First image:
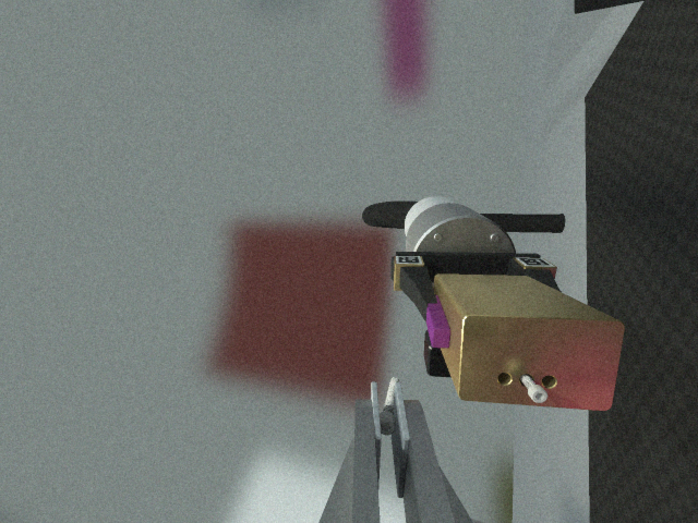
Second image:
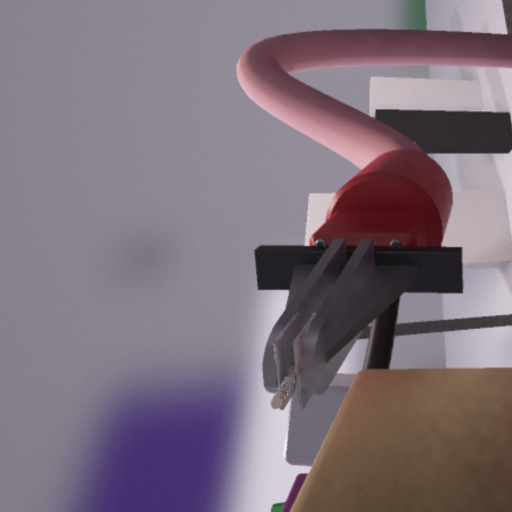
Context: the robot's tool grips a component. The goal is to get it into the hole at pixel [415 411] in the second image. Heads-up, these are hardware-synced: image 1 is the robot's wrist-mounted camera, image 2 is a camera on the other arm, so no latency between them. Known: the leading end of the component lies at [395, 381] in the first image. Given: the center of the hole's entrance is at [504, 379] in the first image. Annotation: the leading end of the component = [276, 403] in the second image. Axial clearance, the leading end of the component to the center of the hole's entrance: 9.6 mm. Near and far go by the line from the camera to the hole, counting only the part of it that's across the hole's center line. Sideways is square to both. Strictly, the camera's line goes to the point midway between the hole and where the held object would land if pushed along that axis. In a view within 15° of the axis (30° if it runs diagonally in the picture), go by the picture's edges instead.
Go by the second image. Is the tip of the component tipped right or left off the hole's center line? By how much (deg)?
Right, 5°
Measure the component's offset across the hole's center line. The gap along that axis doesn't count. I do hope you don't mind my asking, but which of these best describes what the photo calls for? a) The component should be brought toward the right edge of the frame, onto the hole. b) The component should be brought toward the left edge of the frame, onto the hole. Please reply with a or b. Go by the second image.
a
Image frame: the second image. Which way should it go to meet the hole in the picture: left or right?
Right
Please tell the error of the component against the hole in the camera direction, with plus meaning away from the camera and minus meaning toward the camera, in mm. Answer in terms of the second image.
+18.1 mm
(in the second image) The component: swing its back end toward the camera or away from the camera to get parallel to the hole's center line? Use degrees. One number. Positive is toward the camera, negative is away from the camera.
+7
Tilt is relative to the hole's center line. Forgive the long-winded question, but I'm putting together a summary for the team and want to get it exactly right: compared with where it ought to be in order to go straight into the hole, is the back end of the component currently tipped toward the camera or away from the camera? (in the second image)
Away
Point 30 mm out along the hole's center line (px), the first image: [554, 451]
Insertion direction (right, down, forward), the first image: [0.13, -0.17, 0.98]
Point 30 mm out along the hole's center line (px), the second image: [424, 355]
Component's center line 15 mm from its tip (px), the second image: [290, 379]
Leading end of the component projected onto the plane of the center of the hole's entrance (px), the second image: [258, 425]
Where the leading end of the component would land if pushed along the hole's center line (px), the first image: [394, 365]
